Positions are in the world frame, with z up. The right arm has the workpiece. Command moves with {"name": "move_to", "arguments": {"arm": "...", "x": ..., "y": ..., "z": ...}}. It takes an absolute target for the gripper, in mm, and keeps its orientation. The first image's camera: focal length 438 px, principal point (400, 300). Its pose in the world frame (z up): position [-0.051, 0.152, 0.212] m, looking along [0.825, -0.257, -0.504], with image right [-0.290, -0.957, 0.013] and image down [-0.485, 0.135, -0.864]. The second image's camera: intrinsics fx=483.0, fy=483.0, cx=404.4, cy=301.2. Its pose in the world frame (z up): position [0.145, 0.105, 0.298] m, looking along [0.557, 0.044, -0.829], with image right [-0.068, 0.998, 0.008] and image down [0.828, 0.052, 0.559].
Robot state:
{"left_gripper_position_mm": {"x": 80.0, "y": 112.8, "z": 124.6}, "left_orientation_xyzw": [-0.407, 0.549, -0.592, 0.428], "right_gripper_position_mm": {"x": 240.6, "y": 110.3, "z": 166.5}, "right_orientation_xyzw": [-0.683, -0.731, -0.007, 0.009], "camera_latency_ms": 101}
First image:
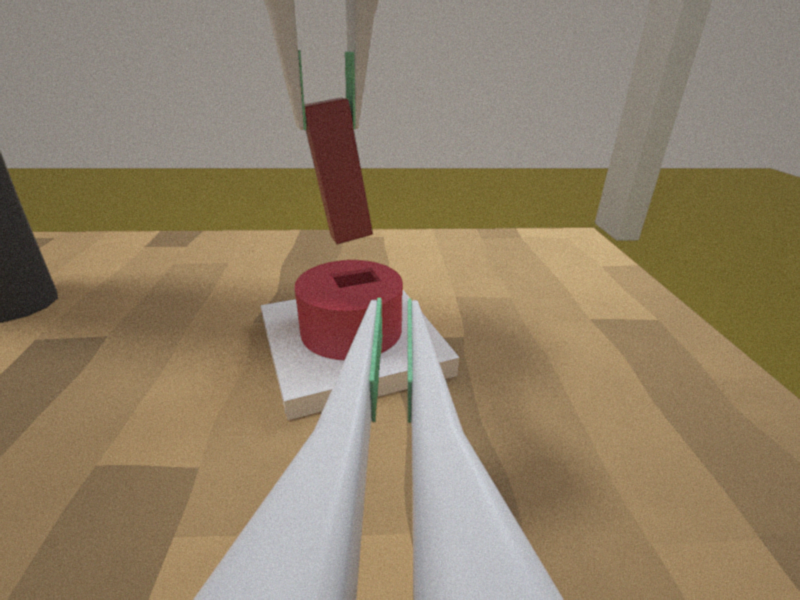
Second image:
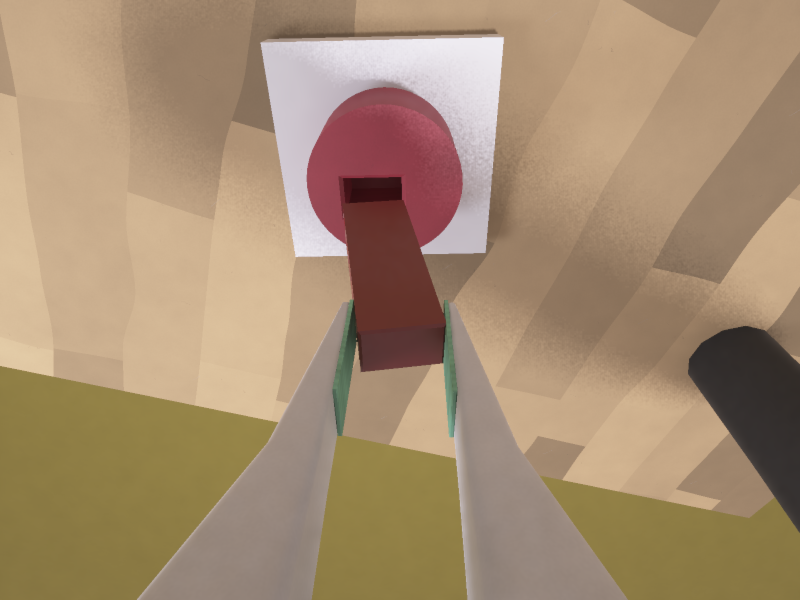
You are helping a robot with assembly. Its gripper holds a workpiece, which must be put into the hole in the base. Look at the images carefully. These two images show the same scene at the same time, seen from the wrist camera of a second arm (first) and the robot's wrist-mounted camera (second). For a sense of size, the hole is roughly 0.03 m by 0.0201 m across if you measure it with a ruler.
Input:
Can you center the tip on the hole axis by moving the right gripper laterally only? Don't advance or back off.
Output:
{"name": "move_to", "arguments": {"arm": "right", "x": 244.9, "y": 108.5, "z": 166.5}}
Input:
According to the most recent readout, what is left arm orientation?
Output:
[-0.407, 0.549, -0.592, 0.428]
